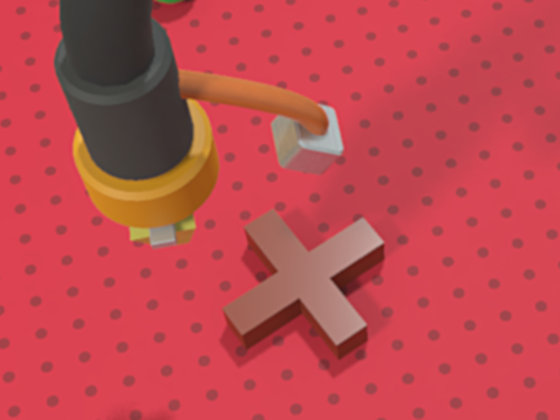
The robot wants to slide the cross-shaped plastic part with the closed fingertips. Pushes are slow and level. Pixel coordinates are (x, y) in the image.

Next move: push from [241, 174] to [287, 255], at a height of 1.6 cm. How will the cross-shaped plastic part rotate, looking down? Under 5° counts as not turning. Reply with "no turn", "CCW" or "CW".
no turn
